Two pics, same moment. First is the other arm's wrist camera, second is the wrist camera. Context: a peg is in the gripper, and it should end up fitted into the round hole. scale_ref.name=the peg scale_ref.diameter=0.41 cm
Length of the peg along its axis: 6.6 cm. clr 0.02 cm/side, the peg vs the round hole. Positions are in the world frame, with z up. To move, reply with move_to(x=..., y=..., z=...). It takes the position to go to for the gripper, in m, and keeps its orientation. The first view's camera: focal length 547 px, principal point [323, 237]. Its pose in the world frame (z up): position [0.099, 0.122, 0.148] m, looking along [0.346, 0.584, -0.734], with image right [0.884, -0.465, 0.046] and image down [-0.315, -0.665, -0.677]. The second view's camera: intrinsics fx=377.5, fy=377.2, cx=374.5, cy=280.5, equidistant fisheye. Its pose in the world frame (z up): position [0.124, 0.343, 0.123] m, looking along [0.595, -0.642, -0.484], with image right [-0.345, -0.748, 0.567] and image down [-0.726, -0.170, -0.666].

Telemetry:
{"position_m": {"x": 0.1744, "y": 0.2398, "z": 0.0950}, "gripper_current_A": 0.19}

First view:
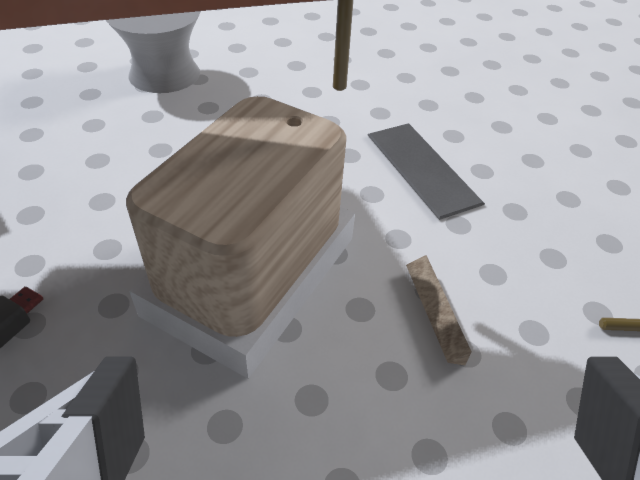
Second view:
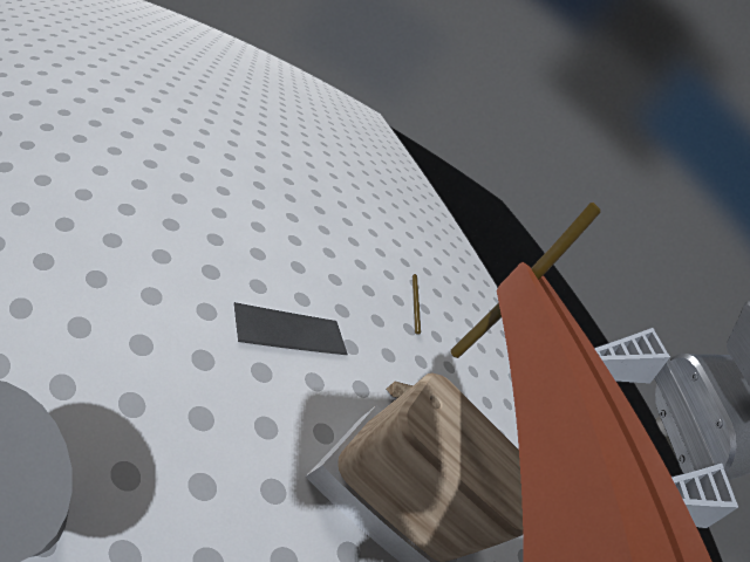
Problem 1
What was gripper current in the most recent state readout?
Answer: 0.19 A
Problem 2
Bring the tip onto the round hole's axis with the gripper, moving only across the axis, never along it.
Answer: move_to(x=0.1627, y=0.2452, z=0.0950)
